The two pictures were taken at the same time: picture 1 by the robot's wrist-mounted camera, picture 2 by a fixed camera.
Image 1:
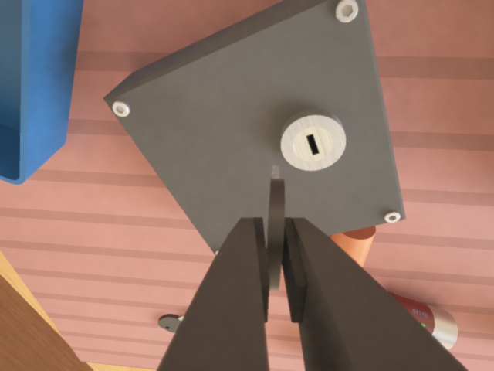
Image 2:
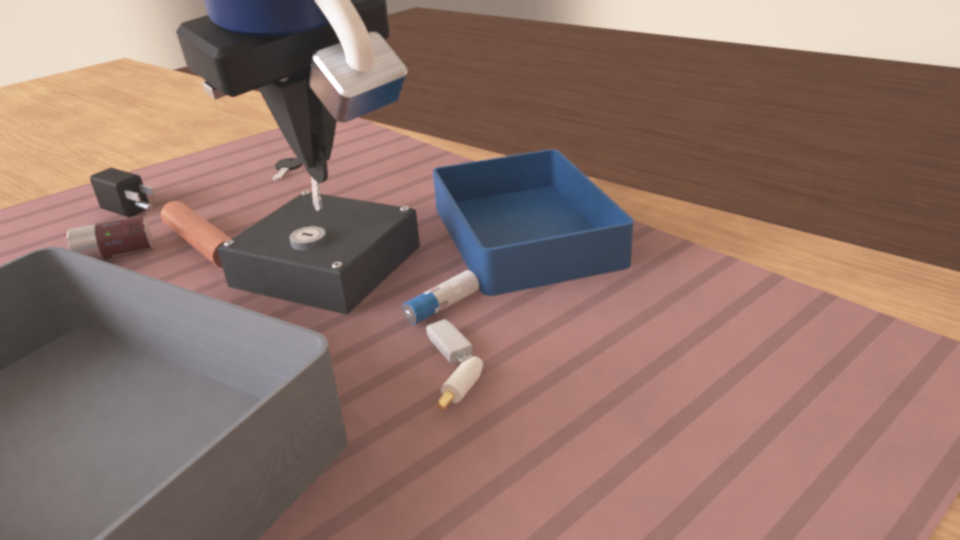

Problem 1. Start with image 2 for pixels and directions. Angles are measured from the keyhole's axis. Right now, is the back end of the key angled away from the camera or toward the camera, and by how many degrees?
Toward the camera, 11 degrees
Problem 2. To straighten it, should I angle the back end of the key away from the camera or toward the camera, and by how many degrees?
Away from the camera, 11 degrees
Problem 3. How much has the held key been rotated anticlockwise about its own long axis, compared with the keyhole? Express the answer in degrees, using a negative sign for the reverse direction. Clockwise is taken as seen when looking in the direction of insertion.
-24
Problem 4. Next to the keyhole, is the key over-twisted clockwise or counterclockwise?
clockwise
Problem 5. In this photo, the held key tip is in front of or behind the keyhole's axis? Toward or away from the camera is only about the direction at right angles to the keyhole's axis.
Behind
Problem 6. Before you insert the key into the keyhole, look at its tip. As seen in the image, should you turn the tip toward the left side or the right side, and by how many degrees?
The right side, 5 degrees
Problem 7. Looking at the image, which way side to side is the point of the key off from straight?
Left
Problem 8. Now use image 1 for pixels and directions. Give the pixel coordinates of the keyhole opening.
[312, 144]
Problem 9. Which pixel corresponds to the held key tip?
[275, 171]
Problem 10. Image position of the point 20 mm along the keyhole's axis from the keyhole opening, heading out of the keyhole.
[318, 178]
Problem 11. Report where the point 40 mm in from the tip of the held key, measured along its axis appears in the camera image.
[273, 245]
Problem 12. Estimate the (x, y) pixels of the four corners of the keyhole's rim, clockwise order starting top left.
[305, 135], [312, 133], [319, 153], [312, 155]
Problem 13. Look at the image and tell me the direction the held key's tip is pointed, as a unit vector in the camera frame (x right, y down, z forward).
[0.11, -0.43, 0.90]
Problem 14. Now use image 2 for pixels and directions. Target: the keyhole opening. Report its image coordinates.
[307, 234]
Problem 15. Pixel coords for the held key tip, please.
[318, 209]
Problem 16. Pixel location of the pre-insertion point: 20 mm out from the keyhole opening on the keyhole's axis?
[301, 206]
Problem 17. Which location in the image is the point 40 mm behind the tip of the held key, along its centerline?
[314, 155]
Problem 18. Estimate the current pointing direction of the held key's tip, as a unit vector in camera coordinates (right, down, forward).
[-0.09, 0.77, 0.63]
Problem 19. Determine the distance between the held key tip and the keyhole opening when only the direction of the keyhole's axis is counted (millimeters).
11.5 mm
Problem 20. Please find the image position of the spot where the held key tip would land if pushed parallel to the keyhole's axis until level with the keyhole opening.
[321, 225]
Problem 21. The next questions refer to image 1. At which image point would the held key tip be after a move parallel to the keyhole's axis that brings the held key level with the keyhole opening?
[275, 153]
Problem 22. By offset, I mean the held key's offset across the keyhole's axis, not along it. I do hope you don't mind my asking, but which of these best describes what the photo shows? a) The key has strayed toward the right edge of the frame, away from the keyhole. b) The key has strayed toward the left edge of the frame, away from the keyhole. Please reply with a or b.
b
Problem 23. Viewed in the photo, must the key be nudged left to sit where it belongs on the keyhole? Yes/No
No
